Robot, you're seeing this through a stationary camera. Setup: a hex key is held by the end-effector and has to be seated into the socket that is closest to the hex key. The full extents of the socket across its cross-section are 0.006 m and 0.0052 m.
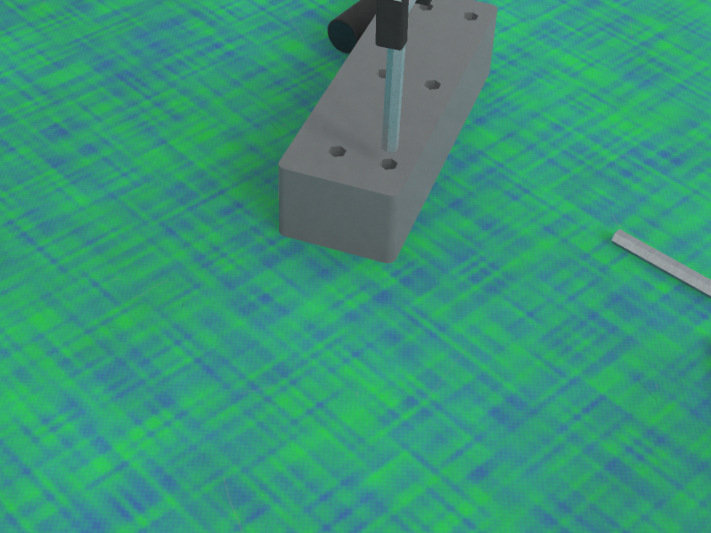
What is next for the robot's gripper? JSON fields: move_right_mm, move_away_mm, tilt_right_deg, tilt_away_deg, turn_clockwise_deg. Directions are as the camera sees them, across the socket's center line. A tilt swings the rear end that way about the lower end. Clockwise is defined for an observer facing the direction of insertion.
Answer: {"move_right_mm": -0.1, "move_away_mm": -0.2, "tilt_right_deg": 0, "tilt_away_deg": 0, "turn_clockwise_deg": 0}
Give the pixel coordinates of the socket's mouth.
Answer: [388, 164]
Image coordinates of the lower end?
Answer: [389, 148]
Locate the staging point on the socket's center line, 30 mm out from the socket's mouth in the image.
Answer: [393, 83]
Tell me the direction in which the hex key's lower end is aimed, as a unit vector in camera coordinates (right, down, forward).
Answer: [-0.03, 0.73, 0.68]
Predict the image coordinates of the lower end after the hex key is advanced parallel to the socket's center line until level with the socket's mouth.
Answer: [388, 163]
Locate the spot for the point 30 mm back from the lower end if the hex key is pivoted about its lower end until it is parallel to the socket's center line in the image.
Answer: [395, 66]
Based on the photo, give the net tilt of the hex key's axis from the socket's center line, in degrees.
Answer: 0.1°
